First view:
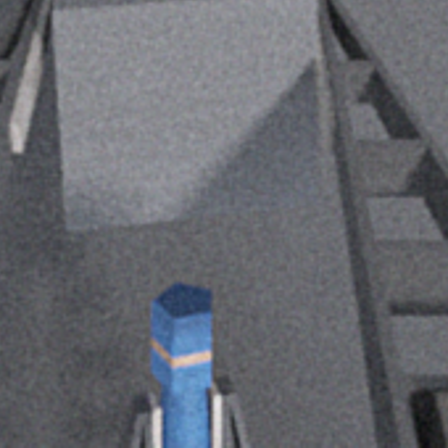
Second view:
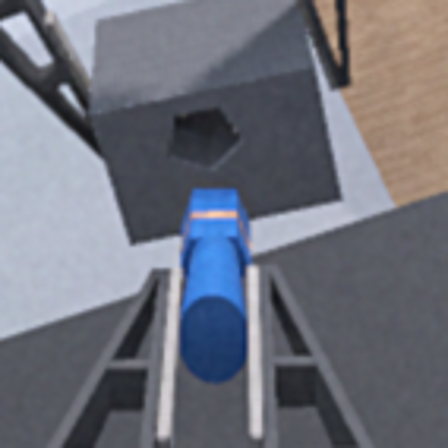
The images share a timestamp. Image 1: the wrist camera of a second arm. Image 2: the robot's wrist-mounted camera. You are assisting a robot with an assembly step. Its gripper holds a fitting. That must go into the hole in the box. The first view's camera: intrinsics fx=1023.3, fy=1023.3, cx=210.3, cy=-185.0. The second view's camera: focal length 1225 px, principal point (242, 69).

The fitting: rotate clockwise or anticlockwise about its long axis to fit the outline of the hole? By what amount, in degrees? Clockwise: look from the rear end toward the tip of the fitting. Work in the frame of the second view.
Anticlockwise, 10°
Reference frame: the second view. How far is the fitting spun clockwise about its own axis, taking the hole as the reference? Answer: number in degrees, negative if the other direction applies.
10
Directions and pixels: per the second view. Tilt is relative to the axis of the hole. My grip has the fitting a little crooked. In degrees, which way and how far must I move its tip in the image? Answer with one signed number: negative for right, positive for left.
3°
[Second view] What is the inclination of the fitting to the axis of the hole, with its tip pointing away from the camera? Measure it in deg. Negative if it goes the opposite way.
4
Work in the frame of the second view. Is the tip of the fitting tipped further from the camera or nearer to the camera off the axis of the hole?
Further
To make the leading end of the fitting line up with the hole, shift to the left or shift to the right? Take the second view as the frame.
Left
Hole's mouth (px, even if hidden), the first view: (174, 184)
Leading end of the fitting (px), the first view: (184, 300)
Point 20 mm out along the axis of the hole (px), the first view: (178, 287)
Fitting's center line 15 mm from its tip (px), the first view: (183, 378)
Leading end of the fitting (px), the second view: (215, 213)
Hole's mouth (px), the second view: (202, 139)
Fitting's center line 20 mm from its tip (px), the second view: (214, 287)
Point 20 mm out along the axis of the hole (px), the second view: (208, 205)
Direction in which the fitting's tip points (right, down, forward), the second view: [-0.01, -0.42, 0.91]
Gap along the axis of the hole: 23 mm
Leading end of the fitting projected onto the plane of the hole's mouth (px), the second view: (208, 137)
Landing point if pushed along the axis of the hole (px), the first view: (181, 183)
